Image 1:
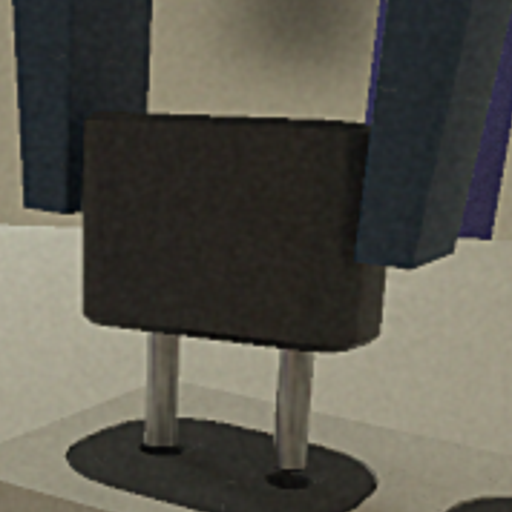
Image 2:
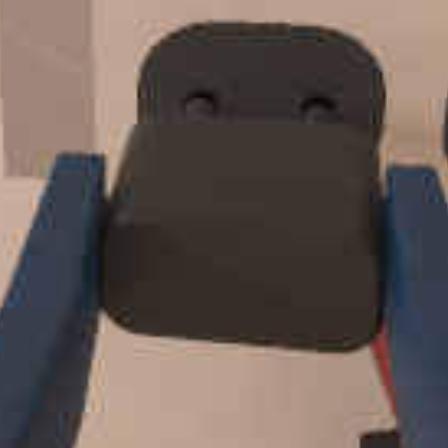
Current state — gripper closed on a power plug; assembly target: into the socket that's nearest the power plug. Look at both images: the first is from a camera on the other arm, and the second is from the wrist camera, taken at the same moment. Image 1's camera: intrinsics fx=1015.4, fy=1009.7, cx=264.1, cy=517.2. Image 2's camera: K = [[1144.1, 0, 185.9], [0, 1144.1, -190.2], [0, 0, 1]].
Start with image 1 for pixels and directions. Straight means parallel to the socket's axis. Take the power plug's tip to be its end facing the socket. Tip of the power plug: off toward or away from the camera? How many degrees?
Toward, 5°

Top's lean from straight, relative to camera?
5° away from the camera.

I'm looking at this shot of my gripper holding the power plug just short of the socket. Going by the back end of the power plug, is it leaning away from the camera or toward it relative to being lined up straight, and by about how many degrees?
Away from the camera, 5°

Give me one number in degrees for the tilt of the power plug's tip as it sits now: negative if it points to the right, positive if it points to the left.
-2°

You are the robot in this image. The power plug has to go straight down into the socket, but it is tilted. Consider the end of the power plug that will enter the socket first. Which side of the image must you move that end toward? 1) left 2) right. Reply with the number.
1
